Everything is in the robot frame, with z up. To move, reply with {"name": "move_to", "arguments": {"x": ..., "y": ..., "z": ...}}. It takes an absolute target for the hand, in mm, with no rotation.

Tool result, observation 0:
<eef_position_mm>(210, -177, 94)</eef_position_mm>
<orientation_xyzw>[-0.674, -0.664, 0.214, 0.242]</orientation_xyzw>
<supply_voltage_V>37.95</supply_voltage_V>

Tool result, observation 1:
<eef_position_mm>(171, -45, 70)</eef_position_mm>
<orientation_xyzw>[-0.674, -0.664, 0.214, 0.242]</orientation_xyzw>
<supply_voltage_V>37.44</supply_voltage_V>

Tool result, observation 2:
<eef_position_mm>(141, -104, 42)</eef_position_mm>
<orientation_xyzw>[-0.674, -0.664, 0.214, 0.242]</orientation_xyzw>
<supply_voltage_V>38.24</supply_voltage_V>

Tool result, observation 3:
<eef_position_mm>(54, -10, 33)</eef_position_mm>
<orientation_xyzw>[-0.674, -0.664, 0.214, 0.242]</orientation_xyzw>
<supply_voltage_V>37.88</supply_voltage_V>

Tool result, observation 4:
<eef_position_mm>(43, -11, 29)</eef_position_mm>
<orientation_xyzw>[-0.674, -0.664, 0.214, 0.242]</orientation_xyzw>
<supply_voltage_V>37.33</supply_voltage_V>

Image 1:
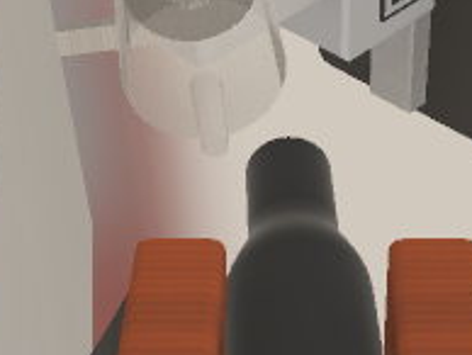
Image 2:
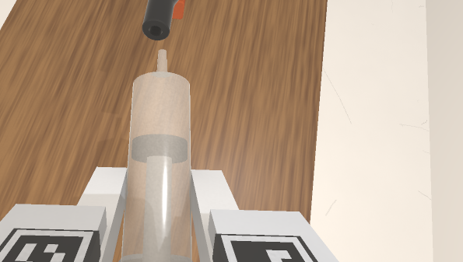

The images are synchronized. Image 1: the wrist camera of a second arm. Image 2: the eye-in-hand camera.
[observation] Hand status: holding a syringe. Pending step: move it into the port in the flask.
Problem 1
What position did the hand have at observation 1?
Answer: (171, -45, 70)
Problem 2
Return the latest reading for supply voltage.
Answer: 37.33 V
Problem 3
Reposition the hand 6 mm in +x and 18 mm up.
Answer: {"name": "move_to", "arguments": {"x": 49, "y": -11, "z": 47}}
